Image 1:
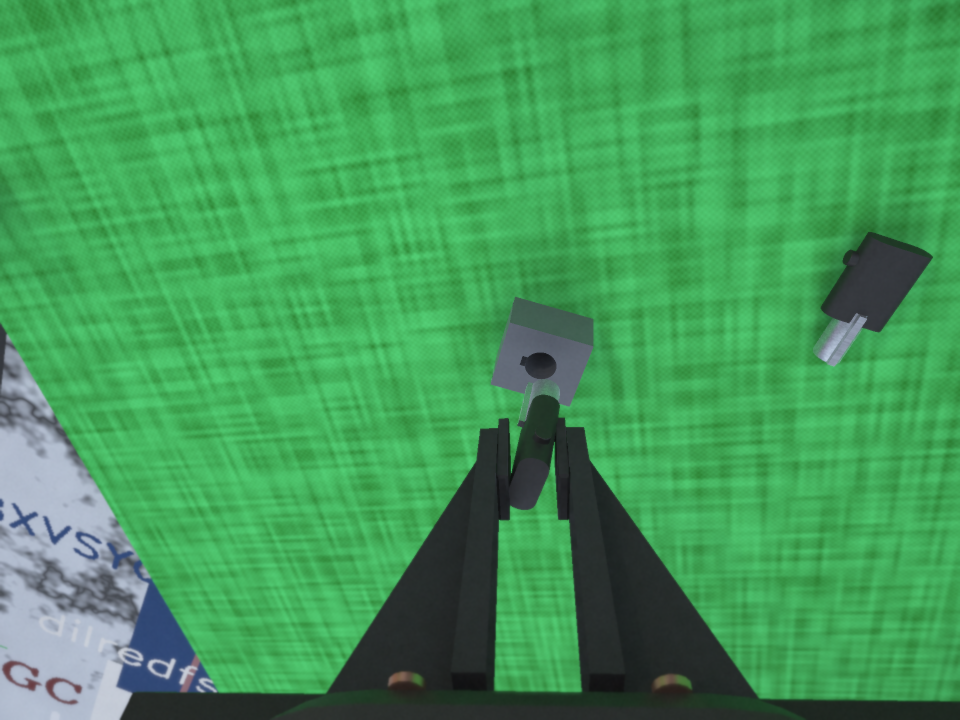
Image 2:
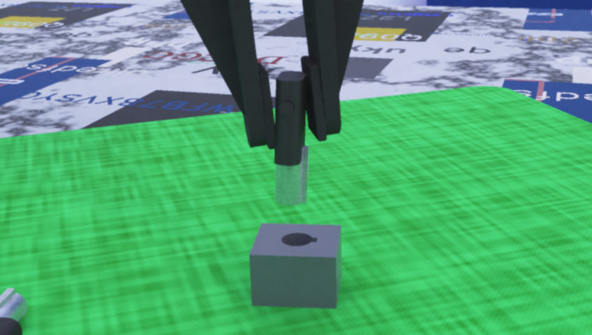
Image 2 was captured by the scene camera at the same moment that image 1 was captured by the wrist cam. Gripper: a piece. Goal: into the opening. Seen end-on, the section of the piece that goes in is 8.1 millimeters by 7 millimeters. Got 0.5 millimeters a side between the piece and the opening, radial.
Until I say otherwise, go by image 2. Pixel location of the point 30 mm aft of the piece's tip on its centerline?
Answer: (291, 82)
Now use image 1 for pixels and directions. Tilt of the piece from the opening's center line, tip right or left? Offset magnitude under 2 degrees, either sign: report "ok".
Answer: right
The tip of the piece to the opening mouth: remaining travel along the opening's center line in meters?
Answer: 0.0106 m
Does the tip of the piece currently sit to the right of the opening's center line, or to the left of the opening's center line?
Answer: right
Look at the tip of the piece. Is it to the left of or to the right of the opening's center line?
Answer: right
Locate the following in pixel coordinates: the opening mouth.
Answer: (540, 365)
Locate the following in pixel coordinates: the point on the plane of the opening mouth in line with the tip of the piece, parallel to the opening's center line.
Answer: (547, 366)
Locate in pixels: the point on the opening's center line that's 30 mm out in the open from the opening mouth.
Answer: (532, 439)
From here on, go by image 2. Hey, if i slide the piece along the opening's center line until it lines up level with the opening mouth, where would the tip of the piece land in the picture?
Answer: (289, 239)
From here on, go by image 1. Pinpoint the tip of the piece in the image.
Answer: (545, 390)
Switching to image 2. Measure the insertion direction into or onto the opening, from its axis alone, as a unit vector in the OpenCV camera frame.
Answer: [0.03, 0.94, 0.34]
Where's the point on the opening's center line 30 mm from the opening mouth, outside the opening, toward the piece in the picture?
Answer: (293, 126)
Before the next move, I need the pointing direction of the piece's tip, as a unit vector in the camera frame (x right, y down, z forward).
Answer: [-0.03, 0.96, 0.27]
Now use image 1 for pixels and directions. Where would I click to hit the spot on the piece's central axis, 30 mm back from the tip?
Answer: (528, 479)
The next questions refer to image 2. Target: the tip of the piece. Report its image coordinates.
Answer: (288, 201)
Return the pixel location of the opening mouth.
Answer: (296, 239)
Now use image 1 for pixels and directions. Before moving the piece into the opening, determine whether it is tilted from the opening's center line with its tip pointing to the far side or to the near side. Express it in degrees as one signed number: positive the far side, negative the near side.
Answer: -4
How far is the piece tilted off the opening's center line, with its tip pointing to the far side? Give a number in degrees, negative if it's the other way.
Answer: -4
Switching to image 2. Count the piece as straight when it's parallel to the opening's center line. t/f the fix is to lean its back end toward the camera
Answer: true
